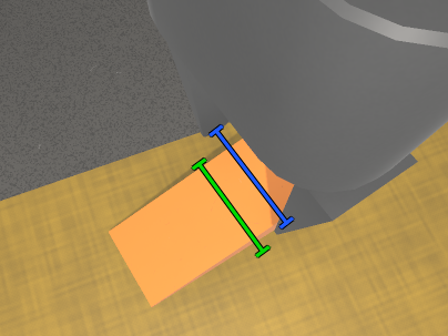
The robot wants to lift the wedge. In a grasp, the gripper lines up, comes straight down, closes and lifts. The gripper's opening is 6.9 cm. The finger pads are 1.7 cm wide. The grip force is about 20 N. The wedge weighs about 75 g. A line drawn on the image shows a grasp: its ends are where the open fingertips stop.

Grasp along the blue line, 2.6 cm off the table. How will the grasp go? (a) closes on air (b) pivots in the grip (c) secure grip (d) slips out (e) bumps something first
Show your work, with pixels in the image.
Open fingertips: [216, 130] and [286, 222]
Way in: clear.
Between the pads: nothing. They close 0.5 cm short of it.
Answer: a
